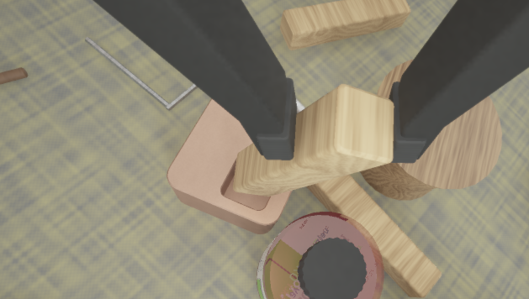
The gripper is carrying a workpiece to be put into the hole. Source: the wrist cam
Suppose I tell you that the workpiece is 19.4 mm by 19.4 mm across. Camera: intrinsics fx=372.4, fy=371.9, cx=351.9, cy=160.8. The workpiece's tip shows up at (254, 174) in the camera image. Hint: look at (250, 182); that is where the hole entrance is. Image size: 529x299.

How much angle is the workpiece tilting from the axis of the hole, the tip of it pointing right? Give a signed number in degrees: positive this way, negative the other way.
-17
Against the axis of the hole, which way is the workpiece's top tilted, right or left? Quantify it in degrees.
17° right
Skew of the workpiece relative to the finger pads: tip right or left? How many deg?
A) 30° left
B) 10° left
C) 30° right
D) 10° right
A
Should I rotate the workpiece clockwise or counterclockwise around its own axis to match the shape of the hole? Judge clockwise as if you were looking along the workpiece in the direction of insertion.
clockwise
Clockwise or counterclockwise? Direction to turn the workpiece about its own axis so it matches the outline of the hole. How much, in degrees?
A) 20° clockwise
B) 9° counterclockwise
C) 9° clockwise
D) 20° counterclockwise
A
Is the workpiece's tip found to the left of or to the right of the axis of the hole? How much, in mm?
1 mm right
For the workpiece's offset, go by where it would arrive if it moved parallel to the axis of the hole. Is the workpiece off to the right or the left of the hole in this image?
The right
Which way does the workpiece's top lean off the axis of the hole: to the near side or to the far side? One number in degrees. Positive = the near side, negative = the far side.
3
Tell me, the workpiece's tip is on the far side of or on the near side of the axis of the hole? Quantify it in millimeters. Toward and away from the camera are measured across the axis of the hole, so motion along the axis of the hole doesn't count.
3 mm to the far side
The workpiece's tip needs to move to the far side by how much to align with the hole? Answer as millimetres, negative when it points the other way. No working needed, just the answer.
-3
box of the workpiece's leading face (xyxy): [234, 153, 273, 194]
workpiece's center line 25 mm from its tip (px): (274, 165)
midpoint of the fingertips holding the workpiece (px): (341, 133)
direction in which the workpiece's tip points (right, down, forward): [-0.55, 0.18, 0.82]
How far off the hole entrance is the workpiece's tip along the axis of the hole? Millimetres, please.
Can't tell exactly from nearly end-on: about 0 to 10 mm. A look from the side would settle it.
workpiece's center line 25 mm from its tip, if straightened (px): (258, 158)
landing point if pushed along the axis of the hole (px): (254, 177)
